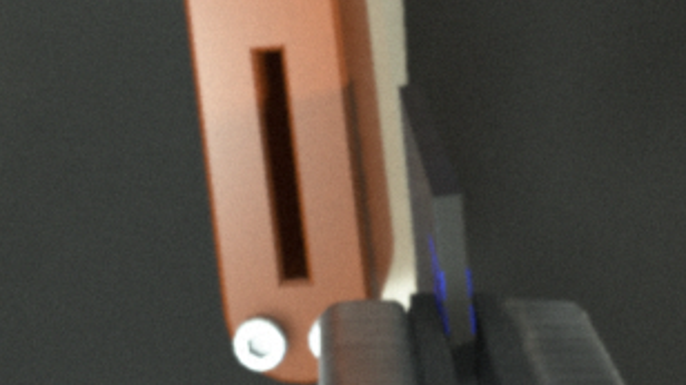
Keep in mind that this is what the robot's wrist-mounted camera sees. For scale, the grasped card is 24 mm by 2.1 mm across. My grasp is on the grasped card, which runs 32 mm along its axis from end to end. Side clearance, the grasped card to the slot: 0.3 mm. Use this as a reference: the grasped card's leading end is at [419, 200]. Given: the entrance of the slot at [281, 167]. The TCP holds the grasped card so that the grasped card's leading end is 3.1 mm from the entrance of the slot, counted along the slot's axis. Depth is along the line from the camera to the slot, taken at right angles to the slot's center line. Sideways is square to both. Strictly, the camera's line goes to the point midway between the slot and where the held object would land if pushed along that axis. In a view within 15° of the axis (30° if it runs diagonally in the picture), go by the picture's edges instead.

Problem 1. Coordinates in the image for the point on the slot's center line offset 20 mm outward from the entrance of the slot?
[233, 236]
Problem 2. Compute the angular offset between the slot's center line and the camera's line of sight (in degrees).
21
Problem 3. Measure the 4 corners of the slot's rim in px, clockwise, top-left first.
[254, 52], [280, 50], [308, 280], [283, 282]
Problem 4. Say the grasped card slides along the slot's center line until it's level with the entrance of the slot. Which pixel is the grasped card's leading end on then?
[422, 190]
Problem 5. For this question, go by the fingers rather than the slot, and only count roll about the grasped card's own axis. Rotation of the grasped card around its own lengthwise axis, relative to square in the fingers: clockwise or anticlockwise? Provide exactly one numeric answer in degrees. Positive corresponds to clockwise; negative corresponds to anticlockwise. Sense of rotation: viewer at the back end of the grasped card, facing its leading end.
-7
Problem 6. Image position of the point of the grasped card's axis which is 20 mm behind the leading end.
[443, 285]
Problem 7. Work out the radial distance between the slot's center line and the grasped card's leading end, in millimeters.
14.8
